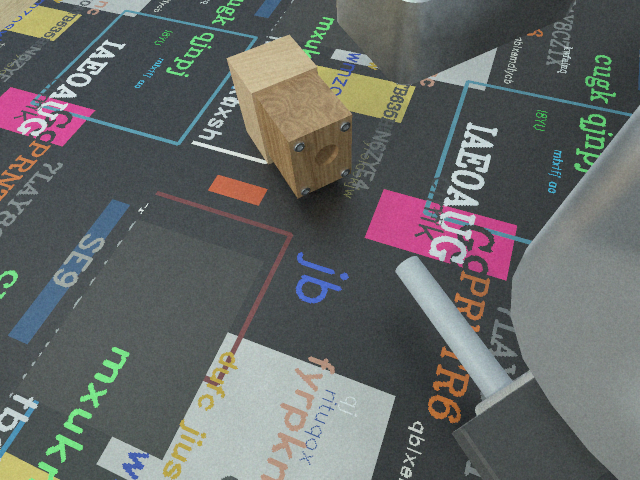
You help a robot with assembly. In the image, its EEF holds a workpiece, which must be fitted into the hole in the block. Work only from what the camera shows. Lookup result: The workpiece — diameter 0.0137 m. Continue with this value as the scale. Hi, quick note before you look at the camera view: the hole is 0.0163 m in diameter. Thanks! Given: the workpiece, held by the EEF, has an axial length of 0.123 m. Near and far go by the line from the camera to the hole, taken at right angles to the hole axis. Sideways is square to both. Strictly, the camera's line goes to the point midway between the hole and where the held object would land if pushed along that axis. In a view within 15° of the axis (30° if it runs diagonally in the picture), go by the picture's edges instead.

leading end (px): (406,264)
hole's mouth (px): (326,155)
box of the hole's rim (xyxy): [315, 144, 338, 165]
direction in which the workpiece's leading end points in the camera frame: [-0.48, -0.75, 0.45]
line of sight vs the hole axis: 53.0°
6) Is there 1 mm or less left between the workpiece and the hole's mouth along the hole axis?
no
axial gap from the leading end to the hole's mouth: 86 mm
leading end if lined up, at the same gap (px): (408,263)
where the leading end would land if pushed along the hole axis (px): (325,156)
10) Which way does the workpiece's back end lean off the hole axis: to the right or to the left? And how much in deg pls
left, 0.4°
